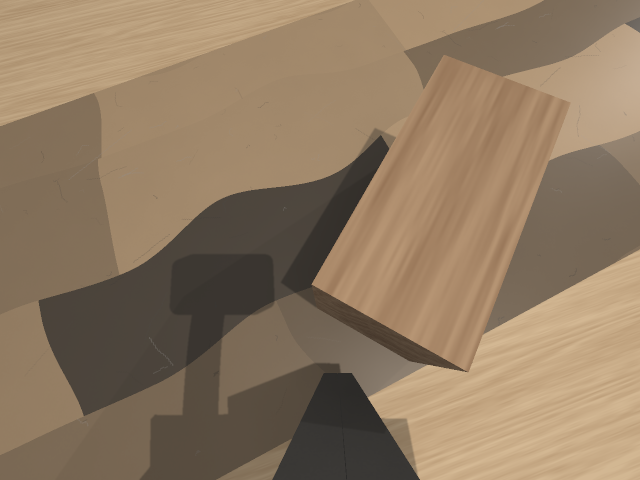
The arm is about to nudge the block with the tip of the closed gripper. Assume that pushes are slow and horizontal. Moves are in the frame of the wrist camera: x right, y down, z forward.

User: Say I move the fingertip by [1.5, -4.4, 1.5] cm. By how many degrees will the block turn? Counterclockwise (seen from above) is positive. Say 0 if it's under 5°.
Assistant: -7

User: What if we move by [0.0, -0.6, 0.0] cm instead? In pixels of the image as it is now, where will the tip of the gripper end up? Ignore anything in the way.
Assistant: [337, 371]

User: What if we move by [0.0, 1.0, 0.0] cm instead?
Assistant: [337, 407]
